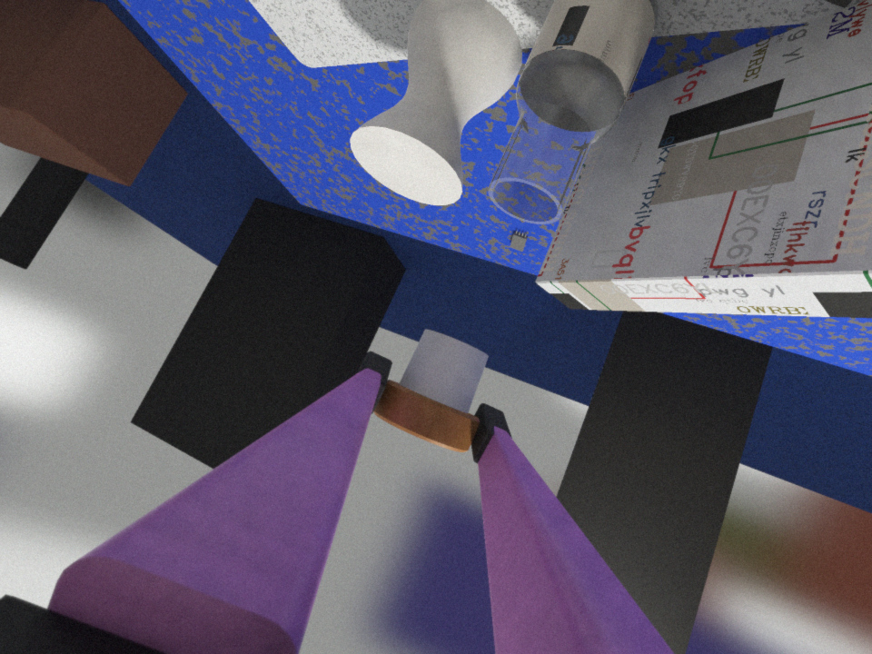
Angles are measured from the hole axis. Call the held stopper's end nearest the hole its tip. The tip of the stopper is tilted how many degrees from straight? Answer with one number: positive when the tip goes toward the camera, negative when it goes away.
+5.4°
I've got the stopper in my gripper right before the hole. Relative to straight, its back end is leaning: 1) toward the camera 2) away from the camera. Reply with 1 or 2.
2
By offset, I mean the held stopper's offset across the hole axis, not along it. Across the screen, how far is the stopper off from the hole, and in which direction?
2 mm to the left
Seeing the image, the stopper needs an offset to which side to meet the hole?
The right
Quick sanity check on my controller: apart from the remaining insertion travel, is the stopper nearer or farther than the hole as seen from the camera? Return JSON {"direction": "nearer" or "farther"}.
{"direction": "nearer"}
